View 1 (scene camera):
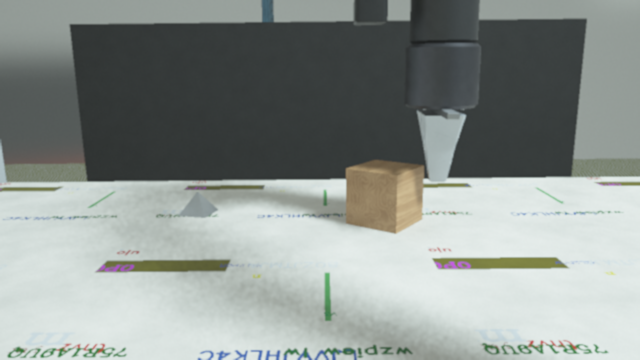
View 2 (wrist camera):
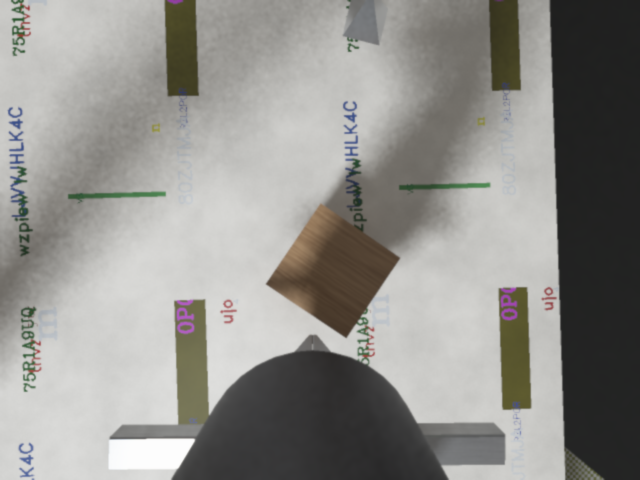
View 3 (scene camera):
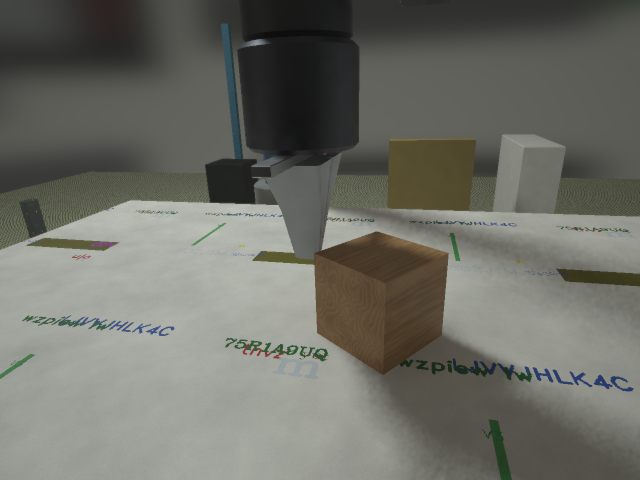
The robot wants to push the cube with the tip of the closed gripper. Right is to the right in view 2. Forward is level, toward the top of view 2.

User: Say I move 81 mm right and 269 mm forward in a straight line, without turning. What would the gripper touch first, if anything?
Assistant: The cube
